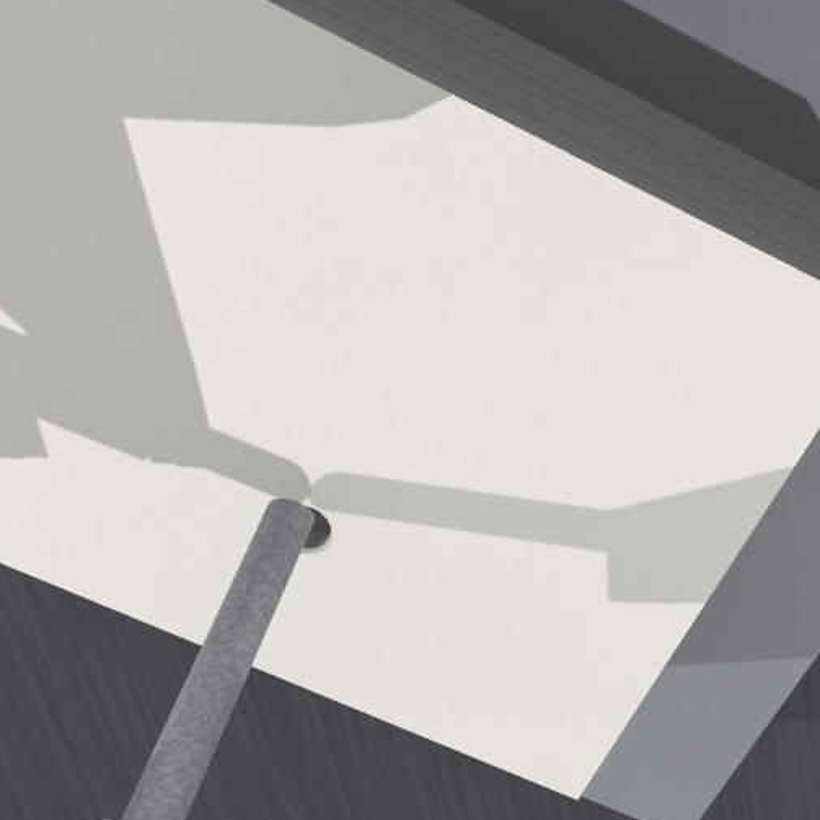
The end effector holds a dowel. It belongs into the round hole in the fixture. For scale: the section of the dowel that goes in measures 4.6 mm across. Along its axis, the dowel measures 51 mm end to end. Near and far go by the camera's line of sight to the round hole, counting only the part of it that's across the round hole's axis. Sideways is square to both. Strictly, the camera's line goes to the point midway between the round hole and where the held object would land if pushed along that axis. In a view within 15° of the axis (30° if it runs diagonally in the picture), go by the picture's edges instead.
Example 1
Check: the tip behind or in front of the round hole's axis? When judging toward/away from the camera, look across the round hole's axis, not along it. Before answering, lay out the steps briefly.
Tip at [291, 512], round hole at [303, 529]
Gap along the axis ≈ 2.8 mm
Pushed straight in, it lands at [302, 495]
Its miss has a component of 29.0 px toward the viewer
Scale that way ≈ 7.91 px/mm
Offset = 29.0 / 7.91 = 3.7 mm
Answer: In front

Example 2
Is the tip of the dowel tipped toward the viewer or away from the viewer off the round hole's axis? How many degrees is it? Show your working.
If it were straight, the dowel would be seen about 41° from end-on
It's seen about 61° from end-on
Its rear end leans 61 - 41 = 20° away from the viewer, so its tip points toward the viewer
Answer: Toward, 20°

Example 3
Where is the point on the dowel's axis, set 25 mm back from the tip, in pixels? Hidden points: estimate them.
[182, 755]

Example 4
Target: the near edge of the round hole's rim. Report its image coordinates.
[314, 511]

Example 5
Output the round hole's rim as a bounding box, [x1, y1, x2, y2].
[277, 507, 329, 550]

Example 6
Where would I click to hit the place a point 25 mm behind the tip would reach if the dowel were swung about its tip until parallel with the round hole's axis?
[177, 691]
